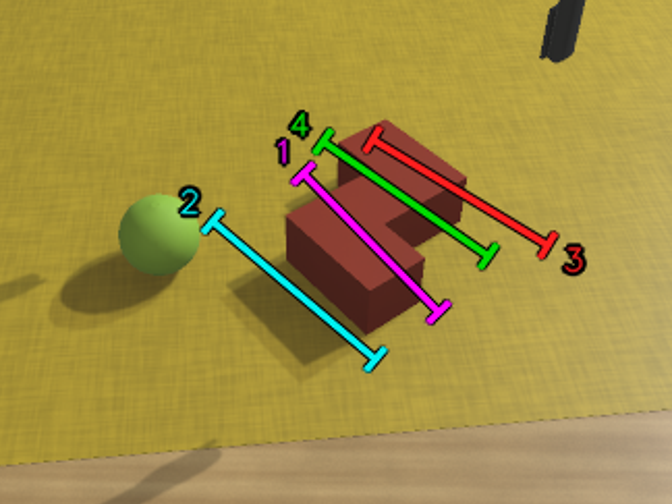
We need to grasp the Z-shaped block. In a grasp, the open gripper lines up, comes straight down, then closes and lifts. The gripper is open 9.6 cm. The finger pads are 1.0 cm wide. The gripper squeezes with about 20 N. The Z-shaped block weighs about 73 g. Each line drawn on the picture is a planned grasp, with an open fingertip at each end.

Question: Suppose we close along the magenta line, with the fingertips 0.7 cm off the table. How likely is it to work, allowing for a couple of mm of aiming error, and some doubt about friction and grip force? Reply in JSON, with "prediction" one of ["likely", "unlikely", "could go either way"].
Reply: {"prediction": "likely"}
